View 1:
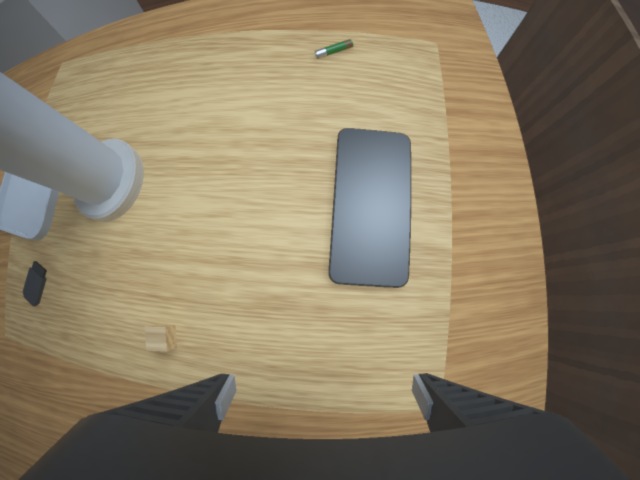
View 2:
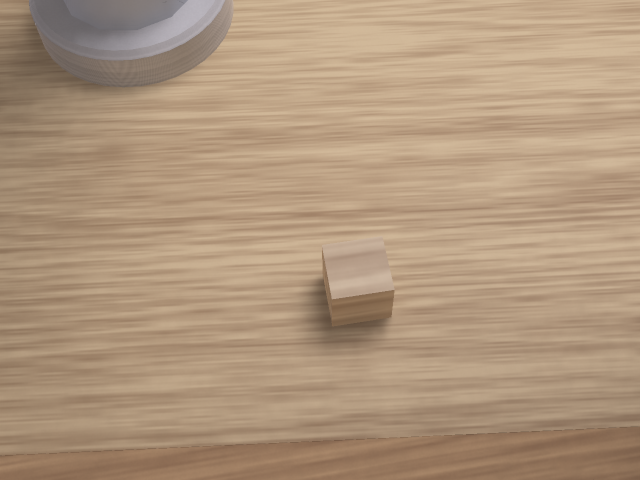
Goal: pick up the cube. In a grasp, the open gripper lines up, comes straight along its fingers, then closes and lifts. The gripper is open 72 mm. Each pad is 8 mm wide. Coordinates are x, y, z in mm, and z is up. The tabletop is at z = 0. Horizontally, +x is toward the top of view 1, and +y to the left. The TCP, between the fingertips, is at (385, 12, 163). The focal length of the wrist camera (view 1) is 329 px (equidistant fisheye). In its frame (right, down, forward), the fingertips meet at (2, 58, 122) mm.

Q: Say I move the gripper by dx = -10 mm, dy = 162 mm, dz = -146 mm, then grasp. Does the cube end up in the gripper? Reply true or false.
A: true
